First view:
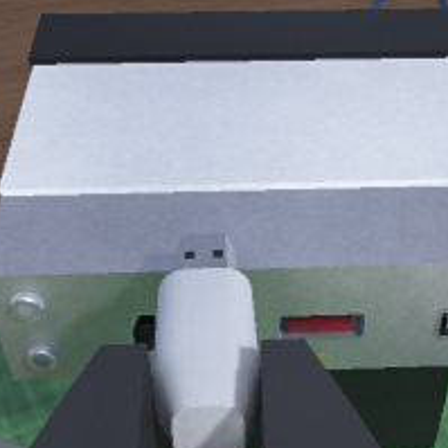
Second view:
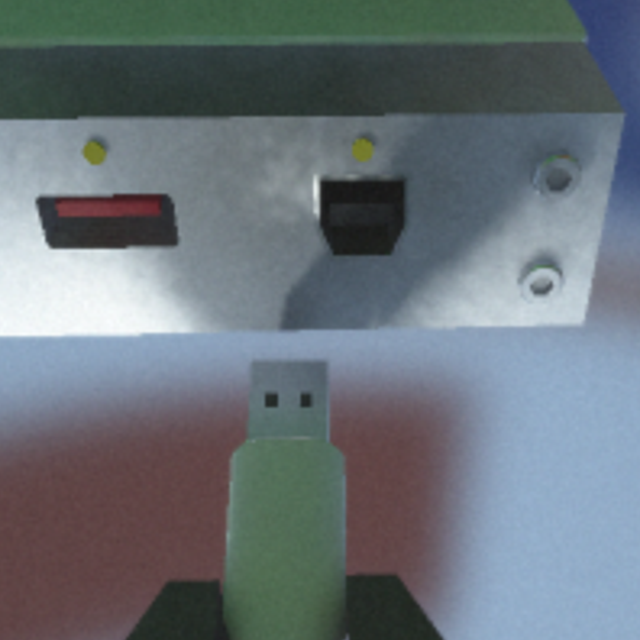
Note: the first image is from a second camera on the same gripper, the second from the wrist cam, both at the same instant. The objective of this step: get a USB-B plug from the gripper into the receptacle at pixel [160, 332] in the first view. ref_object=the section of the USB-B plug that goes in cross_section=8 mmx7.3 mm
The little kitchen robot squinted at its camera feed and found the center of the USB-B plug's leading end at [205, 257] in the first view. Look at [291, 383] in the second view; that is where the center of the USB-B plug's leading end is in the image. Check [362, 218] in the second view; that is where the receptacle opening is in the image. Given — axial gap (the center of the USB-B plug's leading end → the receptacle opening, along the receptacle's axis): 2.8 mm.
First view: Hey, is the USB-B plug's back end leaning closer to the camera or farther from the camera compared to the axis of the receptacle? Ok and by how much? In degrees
11.1° closer
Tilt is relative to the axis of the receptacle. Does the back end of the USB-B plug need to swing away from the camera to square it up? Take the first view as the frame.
Yes
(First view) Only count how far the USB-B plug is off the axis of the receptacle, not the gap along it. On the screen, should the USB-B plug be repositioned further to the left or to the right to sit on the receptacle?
It should be repositioned further to the left.
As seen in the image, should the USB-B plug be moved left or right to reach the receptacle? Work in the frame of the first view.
Left
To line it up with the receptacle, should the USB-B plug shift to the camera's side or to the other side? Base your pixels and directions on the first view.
the other side
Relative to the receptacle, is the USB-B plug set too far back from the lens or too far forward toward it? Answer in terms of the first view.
Too far forward toward the lens, 17.6 mm.
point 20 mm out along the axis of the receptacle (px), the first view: [154, 439]
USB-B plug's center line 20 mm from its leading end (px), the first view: [206, 344]
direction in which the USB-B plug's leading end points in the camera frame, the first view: [-0.08, -0.59, 0.80]
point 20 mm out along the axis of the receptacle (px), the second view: [374, 332]
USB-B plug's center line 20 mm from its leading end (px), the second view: [288, 536]
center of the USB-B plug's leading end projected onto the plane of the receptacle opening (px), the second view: [291, 368]
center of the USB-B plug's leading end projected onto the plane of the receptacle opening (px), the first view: [205, 243]
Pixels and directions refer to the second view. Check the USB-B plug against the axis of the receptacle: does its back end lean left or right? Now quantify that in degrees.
1.6° left
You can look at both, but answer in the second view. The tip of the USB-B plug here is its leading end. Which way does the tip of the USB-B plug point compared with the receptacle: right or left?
Right
